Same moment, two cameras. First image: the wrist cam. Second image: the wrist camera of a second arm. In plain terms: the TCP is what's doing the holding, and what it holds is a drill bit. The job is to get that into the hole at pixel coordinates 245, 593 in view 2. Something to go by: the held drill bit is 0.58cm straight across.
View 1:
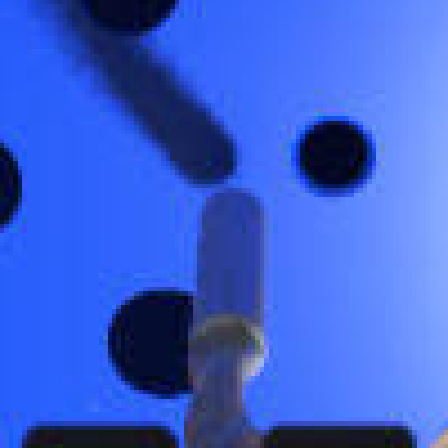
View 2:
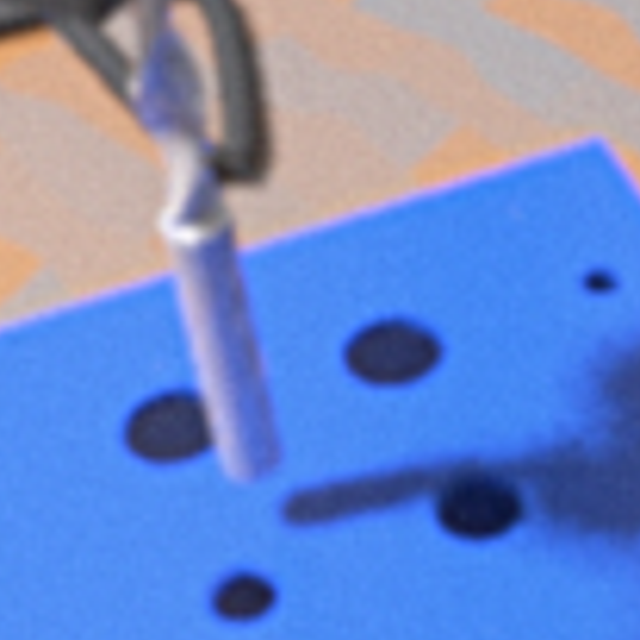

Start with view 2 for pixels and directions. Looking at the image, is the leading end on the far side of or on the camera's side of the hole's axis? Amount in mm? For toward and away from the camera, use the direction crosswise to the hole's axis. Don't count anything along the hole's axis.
far side, 8.5 mm

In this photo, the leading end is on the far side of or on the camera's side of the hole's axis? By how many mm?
far side, 8.5 mm
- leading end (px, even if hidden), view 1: [233, 217]
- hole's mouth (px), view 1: [333, 157]

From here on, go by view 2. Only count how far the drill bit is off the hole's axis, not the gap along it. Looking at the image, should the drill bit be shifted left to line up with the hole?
Yes

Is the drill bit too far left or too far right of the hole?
right
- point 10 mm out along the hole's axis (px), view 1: [336, 193]
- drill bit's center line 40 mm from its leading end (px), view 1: [225, 400]
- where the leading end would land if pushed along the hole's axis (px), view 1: [234, 189]
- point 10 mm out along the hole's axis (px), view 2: [227, 523]
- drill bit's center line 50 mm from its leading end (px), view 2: [150, 18]
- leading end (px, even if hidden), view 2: [254, 462]
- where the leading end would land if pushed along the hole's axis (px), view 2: [267, 516]
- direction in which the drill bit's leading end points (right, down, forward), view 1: [0.00, -0.44, 0.90]
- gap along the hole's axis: 7.7 mm
